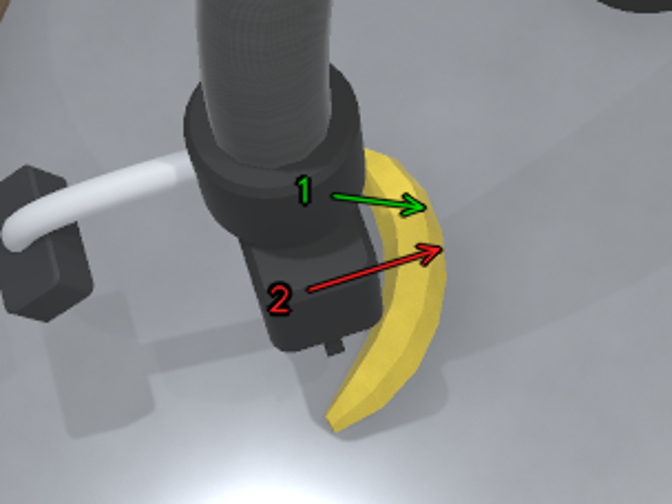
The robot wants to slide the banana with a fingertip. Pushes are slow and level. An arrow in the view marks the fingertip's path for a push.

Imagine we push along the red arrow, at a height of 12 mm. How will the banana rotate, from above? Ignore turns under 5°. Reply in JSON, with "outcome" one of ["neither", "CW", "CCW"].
{"outcome": "CW"}

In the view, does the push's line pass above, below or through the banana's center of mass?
Above it

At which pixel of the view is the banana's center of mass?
(397, 277)
